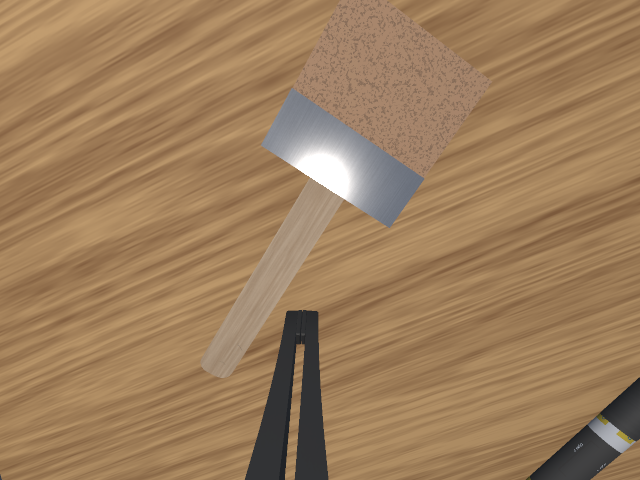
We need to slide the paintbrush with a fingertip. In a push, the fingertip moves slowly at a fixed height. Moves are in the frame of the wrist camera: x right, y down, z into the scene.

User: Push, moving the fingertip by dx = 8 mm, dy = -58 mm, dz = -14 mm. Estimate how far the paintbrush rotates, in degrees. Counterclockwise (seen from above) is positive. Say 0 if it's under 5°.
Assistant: -16

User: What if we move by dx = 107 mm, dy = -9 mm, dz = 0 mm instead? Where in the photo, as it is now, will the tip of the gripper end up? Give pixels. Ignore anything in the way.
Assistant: (509, 297)

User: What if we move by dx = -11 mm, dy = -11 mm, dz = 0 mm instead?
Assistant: (281, 293)
